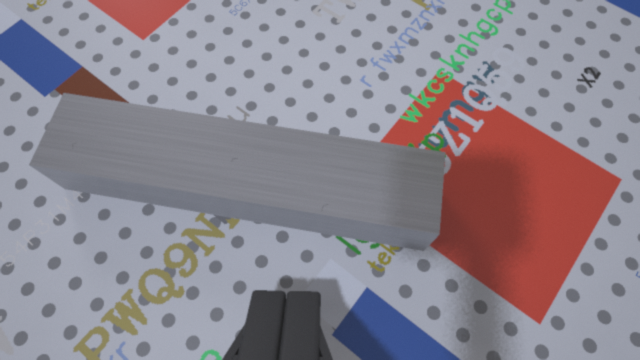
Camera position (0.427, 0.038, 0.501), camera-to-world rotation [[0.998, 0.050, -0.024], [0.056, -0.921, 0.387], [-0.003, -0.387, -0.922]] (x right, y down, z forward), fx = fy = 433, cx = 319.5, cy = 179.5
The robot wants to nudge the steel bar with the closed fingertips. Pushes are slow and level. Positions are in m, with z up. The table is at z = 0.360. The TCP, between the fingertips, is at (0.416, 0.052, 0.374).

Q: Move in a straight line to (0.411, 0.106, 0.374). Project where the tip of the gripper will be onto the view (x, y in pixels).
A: (284, 136)

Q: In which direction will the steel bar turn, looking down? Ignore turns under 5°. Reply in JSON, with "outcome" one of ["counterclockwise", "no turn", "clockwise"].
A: {"outcome": "counterclockwise"}
